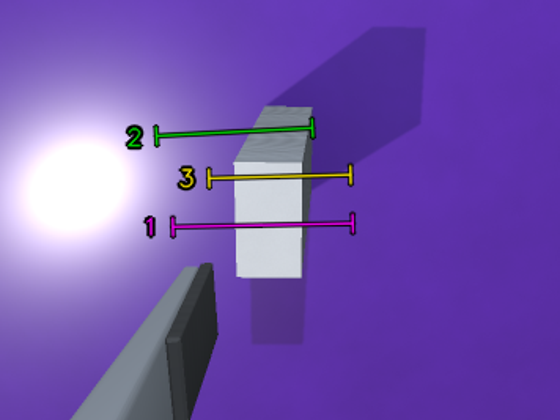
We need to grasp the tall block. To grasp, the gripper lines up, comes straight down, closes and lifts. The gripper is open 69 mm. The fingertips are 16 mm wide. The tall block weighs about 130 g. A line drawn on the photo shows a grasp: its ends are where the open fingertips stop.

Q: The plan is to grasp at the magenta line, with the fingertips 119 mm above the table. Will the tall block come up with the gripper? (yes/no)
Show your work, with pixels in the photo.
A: Open fingertips: [172, 226] and [352, 223]
Way in: clear.
Between the pads: nothing. They close 11 mm short of it.
Answer: no
